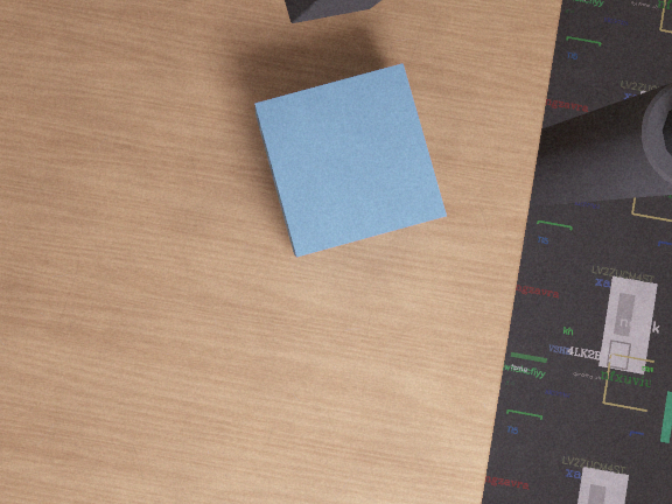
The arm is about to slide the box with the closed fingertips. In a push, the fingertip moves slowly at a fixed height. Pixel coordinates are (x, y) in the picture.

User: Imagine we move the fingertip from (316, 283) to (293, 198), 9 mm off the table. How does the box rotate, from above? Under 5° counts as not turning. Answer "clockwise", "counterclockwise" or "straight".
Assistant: clockwise
